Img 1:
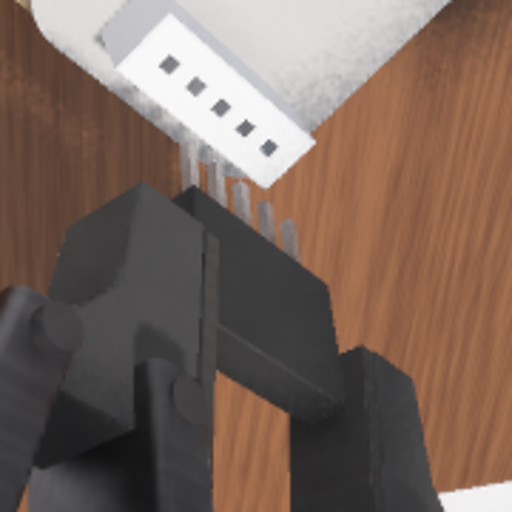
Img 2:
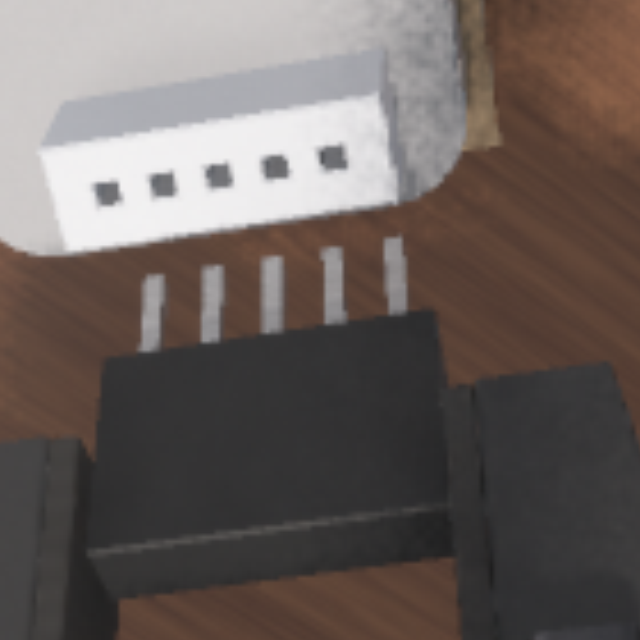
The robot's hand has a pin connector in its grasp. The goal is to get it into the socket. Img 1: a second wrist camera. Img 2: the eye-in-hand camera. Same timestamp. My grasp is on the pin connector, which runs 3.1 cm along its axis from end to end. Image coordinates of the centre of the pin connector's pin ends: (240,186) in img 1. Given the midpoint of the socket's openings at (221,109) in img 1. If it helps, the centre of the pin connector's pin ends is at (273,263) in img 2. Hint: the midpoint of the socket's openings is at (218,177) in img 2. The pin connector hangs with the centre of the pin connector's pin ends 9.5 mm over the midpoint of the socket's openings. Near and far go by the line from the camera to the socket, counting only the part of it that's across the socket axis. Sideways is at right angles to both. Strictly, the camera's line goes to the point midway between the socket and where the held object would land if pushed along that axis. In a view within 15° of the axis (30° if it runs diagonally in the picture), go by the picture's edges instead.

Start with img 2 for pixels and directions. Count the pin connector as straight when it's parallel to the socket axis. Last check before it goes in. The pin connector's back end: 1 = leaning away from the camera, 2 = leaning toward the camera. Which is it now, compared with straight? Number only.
1

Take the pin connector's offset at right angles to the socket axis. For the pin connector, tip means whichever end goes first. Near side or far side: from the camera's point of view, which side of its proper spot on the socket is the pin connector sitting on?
Far side

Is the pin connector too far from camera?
Yes

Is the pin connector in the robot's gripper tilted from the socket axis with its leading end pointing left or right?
left

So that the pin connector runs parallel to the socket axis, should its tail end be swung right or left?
left

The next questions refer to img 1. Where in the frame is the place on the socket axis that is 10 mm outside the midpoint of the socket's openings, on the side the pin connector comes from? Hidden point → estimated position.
(241,145)

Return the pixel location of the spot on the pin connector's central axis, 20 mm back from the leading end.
(251,303)

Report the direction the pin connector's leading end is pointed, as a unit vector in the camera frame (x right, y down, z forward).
[-0.07, -0.75, 0.66]

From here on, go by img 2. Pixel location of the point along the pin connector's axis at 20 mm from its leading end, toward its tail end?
(274,443)

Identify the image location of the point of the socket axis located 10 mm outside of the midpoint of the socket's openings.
(206,226)

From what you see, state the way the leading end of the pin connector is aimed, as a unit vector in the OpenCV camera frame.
[0.01, -0.72, 0.69]

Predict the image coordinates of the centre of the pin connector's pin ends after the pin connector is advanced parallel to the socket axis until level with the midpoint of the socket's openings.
(282,215)

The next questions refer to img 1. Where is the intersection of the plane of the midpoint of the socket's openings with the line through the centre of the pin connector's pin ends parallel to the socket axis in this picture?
(221,150)
